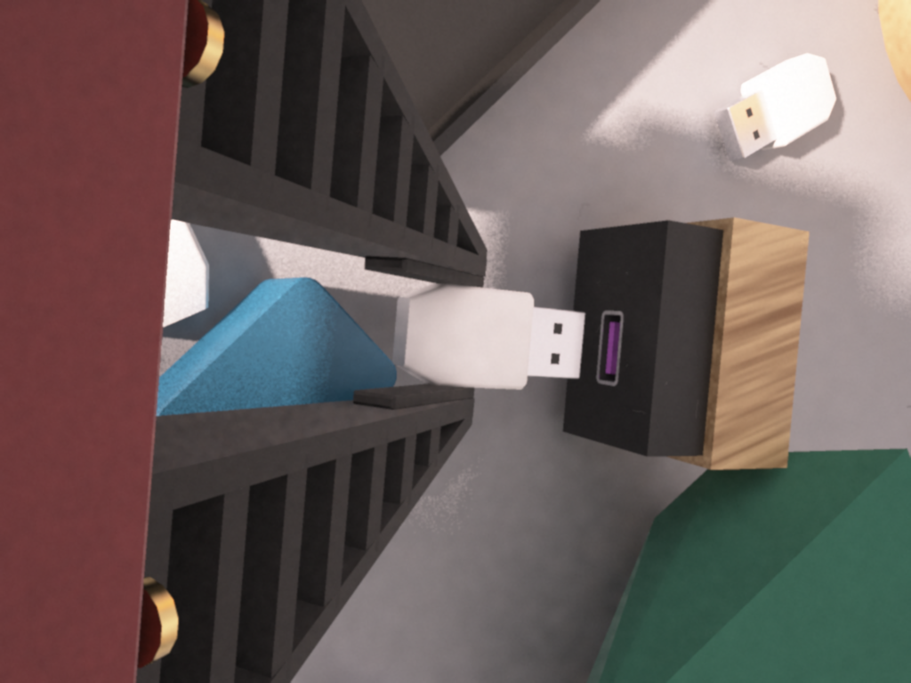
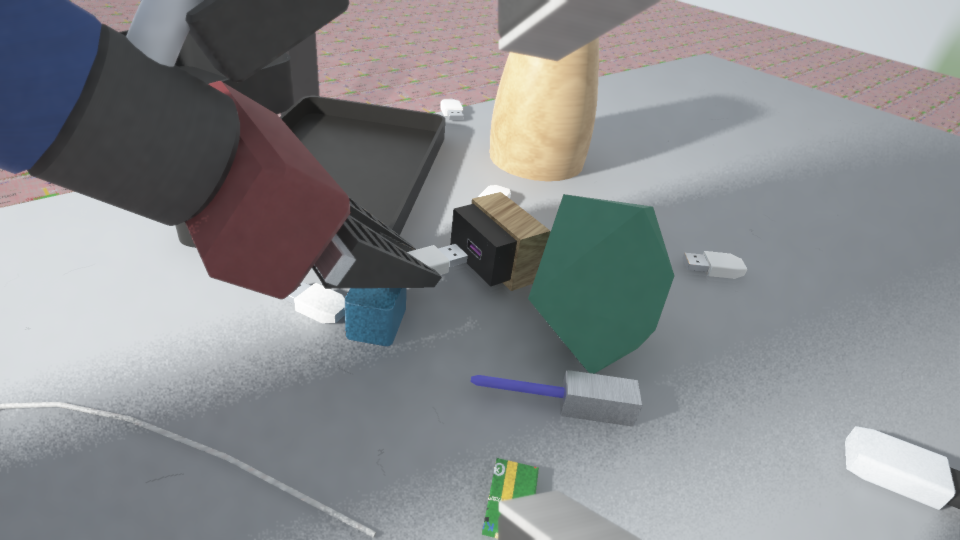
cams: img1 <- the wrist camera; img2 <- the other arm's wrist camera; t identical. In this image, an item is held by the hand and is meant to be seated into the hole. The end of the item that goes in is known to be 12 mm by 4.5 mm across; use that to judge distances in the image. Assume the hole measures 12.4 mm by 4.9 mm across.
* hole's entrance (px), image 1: (609, 347)
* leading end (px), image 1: (575, 344)
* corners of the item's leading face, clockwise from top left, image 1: (571, 311), (586, 312), (579, 379), (565, 376)
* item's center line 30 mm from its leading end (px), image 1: (424, 333)
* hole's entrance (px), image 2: (474, 249)
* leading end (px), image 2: (461, 252)
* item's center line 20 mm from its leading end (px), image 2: (427, 262)
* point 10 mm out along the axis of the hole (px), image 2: (458, 253)
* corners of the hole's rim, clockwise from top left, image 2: (468, 239), (481, 251), (480, 259), (467, 247)
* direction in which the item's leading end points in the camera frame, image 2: [0.84, -0.26, 0.48]
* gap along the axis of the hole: 8 mm
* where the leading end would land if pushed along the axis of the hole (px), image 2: (473, 249)
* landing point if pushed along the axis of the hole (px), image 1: (609, 347)
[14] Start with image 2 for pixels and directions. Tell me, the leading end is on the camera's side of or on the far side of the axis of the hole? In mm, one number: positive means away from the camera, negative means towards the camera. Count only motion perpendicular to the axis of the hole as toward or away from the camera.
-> 0
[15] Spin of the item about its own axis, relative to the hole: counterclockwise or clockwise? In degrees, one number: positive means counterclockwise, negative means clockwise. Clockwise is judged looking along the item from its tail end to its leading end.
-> 0.0
